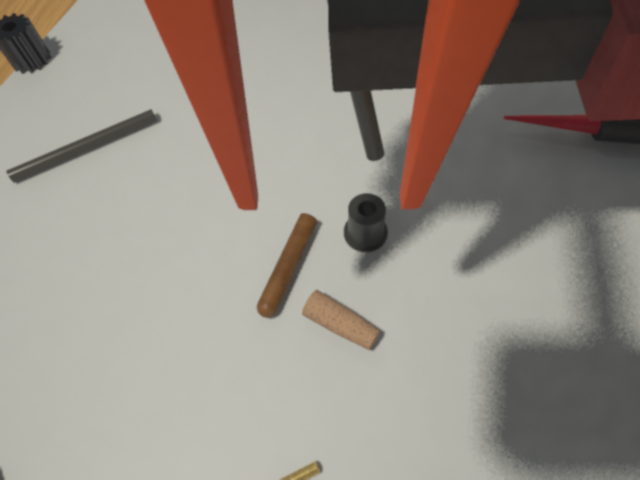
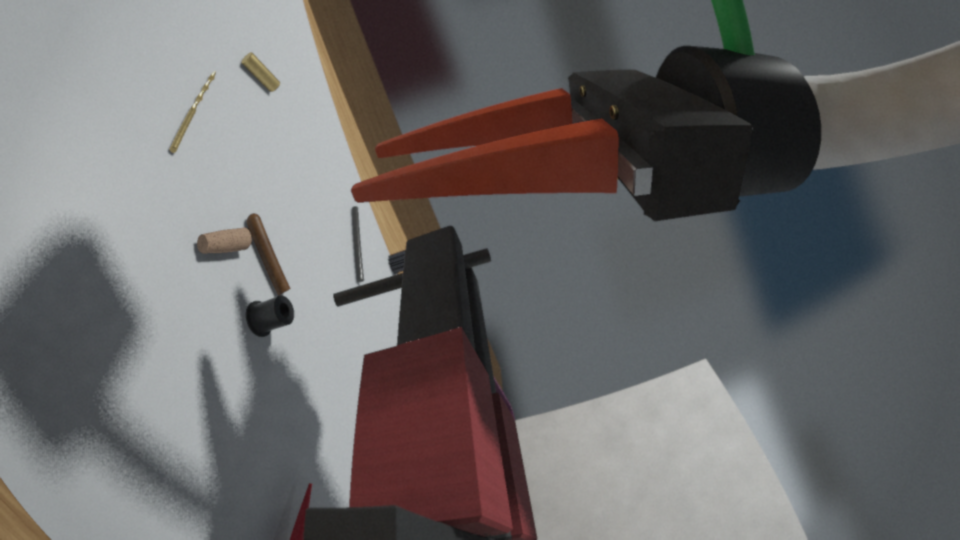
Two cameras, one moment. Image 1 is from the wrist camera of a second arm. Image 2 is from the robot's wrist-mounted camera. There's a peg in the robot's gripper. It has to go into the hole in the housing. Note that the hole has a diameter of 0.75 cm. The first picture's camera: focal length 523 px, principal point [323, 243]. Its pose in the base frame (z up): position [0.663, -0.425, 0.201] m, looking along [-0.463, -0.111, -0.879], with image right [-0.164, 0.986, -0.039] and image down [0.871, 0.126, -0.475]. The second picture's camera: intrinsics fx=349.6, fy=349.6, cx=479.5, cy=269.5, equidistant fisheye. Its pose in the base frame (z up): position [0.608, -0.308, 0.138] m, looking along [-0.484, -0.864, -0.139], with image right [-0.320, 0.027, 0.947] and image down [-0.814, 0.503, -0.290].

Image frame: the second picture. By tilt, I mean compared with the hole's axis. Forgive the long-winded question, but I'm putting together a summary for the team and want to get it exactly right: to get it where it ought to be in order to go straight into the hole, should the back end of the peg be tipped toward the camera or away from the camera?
Toward
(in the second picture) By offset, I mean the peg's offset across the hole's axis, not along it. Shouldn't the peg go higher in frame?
Yes
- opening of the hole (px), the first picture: [367, 208]
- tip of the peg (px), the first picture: [375, 154]
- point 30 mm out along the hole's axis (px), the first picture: [369, 163]
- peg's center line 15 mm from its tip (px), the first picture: [367, 121]
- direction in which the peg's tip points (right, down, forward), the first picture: [0.25, 0.61, 0.75]
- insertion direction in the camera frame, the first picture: [0.04, 0.47, 0.88]
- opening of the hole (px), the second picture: [285, 309]
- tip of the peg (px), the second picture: [335, 300]
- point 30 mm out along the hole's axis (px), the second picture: [331, 294]
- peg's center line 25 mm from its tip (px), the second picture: [386, 284]
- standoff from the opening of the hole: 31.4 mm
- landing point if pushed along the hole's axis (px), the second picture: [287, 316]
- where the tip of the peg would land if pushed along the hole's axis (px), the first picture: [371, 202]
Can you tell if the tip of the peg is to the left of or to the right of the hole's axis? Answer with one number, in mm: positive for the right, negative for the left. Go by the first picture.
1.7
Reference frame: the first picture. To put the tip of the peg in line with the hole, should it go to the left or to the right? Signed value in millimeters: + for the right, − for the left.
-1.7
